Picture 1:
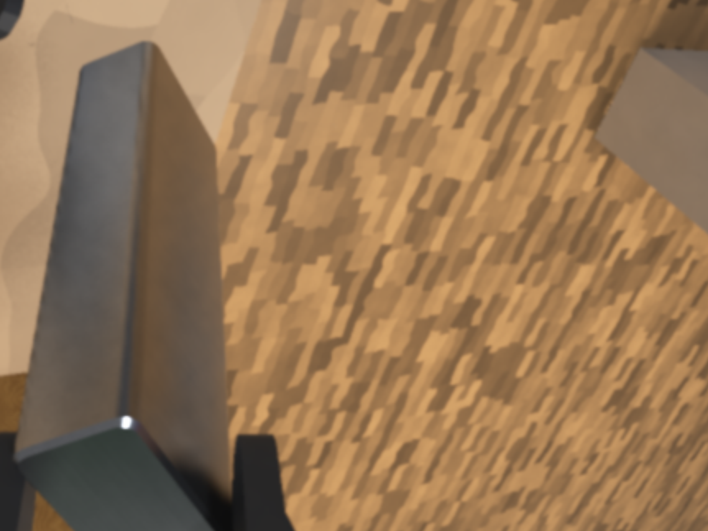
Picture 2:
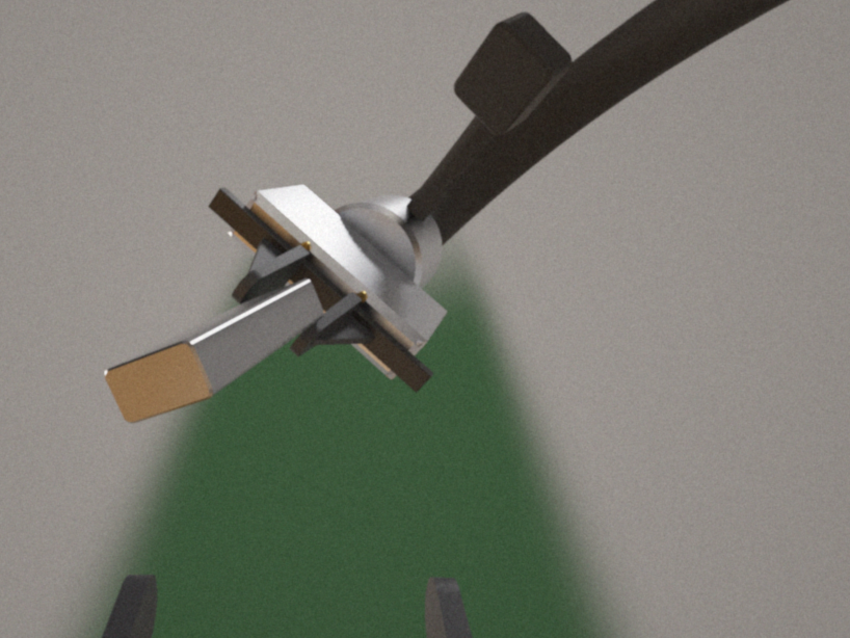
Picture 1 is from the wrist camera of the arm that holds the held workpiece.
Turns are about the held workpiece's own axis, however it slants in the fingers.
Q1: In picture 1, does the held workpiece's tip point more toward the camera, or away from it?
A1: Away

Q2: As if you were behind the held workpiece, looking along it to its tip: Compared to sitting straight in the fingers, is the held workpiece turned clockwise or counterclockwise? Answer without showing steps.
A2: Counterclockwise

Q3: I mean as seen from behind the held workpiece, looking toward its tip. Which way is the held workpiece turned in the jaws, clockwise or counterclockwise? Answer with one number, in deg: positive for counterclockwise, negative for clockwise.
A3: 28

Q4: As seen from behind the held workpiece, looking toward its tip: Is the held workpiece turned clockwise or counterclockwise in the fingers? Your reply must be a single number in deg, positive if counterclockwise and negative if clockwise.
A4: 28

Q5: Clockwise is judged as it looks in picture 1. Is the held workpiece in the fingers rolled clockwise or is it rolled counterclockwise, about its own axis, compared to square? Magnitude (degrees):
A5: 28° counterclockwise
